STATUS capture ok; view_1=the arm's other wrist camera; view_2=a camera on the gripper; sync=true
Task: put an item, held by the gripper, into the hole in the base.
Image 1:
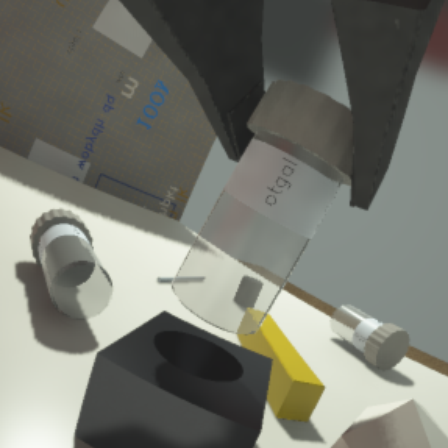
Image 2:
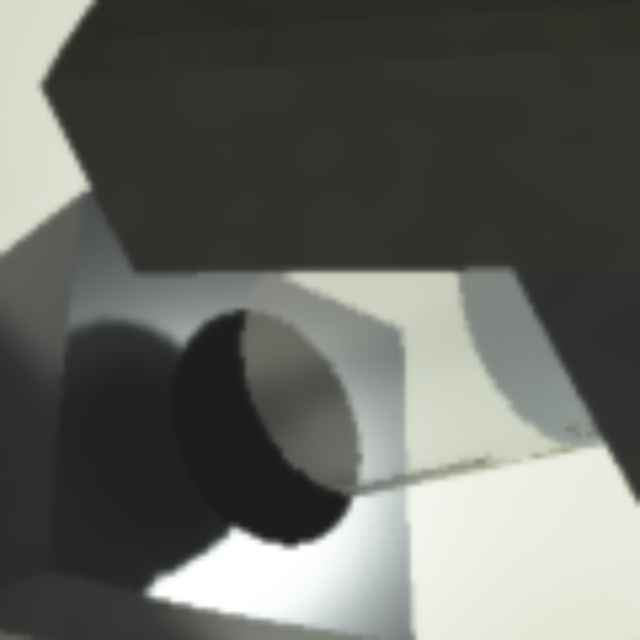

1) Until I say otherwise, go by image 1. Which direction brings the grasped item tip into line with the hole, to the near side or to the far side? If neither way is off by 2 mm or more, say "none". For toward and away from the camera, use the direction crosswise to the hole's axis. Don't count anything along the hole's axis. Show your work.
Image 1: tip at (213, 308), hole at (198, 354)
Image 2: tip at (343, 366), hole at (271, 427)
Let g be the gap along the axis, d the offset away from image 1's camera, and s the offset to the right in image 1
s ≈ -1.2 mm
In image 1 it looks 14.4 mm out along the axis: 0.91 g + 0.42 d = 14.4
In image 2 it looks -2.9 mm across the axis (down is positive): 0.45 d + 0.9 s = -2.9
Solving: g = 17.7 mm, d = -4.0 mm
=> Far side
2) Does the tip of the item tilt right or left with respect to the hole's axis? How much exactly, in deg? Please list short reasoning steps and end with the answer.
Tip at (213, 308)
50 mm back along its center line: (299, 157)
If it were straight, that would be at (280, 149)
The difference has a component of 20.1 px right
At about 3.52 px/mm, that's 20.1 / 3.52 = 5.7 mm
Its back end leans asin(5.7 / 50) = 7° that way, so its tip points left
=> 7° left
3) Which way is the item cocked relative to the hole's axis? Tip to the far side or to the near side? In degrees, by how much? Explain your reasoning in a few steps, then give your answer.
If it were straight, the item would be seen about 73° from end-on
It's seen about 71° from end-on
Its back end leans 73 - 71 = 2° to the near side, so its tip points to the far side
=> 2° to the far side
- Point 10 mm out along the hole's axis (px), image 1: (210, 328)
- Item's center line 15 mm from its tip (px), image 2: (439, 336)
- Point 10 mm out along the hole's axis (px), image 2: (325, 403)
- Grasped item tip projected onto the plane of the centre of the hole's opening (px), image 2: (243, 411)
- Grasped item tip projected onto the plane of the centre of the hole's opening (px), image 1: (193, 358)
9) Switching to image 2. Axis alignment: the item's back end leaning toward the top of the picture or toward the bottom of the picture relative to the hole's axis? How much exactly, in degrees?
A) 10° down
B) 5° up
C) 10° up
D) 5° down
D
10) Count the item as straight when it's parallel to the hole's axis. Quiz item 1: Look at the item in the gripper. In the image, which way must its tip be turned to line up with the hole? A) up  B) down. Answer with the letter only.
B
